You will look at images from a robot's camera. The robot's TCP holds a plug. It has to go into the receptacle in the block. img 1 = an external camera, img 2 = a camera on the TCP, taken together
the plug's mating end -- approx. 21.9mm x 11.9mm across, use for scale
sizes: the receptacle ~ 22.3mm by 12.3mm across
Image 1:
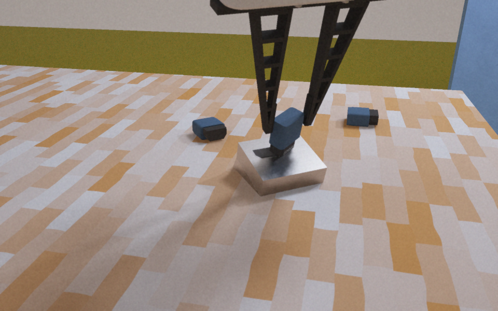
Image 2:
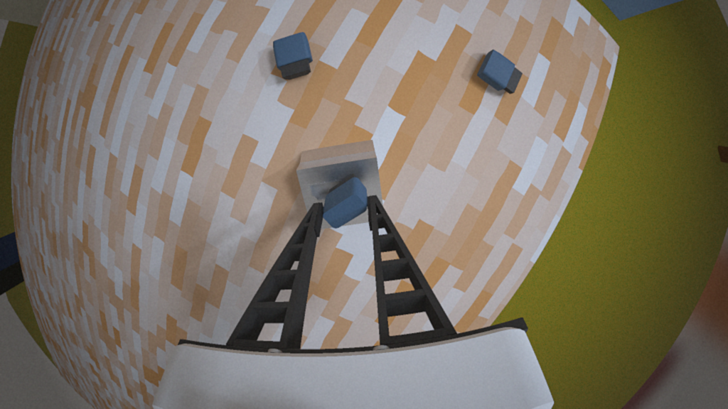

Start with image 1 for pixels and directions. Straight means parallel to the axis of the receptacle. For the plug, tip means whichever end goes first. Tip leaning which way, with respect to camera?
Away from the camera.
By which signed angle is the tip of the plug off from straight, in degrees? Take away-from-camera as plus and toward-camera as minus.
+3.5°
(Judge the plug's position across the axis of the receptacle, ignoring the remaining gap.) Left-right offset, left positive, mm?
-12.0 mm
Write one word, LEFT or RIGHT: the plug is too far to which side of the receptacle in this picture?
RIGHT
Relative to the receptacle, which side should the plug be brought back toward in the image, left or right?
Left
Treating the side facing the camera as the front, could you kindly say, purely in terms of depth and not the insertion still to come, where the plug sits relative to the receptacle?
Behind it
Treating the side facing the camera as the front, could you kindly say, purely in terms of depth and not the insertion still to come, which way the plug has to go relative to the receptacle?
Toward the front
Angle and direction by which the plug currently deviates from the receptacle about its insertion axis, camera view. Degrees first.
27.4° counterclockwise
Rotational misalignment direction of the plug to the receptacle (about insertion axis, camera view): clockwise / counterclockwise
counterclockwise
